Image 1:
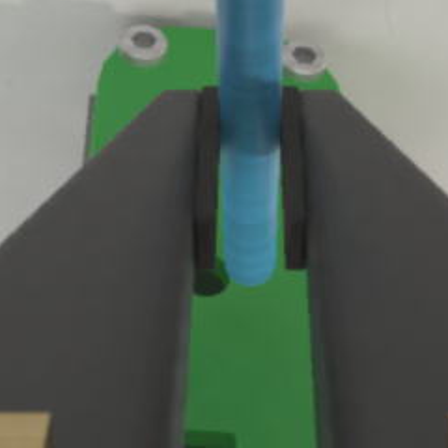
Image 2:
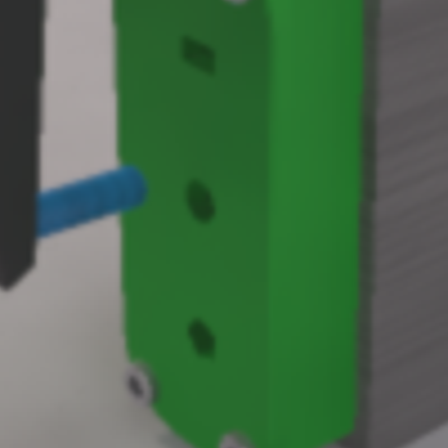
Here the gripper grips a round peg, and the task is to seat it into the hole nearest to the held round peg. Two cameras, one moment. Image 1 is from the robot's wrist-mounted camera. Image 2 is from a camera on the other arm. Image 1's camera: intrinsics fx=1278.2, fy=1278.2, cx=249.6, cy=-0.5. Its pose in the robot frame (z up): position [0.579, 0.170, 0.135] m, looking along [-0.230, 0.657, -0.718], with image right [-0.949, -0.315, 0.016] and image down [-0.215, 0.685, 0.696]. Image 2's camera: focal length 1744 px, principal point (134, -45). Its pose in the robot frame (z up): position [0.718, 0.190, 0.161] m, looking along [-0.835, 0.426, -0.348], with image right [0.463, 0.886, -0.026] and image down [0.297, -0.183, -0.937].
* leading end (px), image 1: (250, 262)
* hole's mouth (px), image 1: (204, 274)
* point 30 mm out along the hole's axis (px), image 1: (244, 99)
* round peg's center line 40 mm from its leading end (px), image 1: (250, 44)
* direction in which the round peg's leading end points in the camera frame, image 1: [0.00, 0.61, 0.79]
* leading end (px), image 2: (131, 186)
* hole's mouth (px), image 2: (199, 201)
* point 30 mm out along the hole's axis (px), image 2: (4, 279)
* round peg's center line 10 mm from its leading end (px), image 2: (75, 204)
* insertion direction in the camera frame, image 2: [0.80, -0.23, 0.56]
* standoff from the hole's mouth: 8.0 mm
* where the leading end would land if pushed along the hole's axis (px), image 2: (180, 167)
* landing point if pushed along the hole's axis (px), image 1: (239, 303)

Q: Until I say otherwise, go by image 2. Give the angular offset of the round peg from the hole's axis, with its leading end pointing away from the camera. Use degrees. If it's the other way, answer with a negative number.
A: 12

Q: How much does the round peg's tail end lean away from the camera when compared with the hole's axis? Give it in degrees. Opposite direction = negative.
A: -12

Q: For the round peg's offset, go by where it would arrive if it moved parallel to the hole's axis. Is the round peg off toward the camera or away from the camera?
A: away from the camera

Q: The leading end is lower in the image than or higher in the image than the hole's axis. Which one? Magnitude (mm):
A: higher, 5.0 mm

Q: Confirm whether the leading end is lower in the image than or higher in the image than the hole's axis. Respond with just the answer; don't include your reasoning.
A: higher
